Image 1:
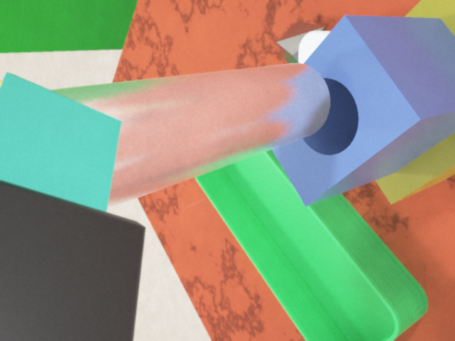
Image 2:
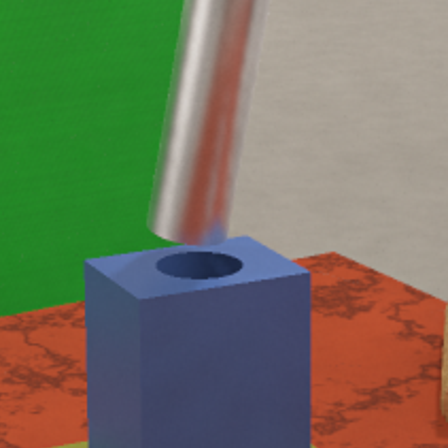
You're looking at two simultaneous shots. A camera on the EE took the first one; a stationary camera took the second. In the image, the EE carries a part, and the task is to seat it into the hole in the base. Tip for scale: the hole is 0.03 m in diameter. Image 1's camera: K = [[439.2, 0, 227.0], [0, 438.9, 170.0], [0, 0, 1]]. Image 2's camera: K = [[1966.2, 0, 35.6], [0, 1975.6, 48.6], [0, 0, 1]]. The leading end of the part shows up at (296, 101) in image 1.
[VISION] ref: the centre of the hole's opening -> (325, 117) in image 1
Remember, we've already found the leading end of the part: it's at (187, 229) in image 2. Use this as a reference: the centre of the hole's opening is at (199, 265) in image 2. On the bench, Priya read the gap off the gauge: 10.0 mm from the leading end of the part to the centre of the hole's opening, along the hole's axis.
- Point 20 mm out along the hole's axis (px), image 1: (290, 124)
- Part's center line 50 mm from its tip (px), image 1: (209, 121)
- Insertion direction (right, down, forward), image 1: [0.76, -0.20, 0.61]
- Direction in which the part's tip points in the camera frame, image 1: [0.63, -0.24, 0.74]
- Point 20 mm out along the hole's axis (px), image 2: (198, 208)
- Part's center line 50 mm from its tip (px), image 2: (211, 92)
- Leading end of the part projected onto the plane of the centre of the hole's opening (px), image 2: (187, 257)
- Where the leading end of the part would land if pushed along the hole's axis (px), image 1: (312, 98)

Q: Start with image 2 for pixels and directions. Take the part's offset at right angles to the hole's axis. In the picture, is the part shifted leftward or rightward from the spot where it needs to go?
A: It's shifted leftward.

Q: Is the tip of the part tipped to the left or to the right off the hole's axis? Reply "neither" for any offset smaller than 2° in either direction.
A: Left

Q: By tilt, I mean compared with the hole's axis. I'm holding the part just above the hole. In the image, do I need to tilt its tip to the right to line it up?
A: Yes

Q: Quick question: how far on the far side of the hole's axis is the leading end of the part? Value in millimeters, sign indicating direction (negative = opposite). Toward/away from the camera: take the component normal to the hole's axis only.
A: +8

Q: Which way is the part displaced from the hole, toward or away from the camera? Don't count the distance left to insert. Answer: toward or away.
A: away

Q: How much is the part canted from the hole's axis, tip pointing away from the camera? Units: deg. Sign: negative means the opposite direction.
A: +3

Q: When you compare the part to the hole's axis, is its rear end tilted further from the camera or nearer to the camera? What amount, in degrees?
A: Nearer, 3°

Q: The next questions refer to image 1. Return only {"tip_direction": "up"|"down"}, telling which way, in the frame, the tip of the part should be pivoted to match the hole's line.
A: {"tip_direction": "down"}
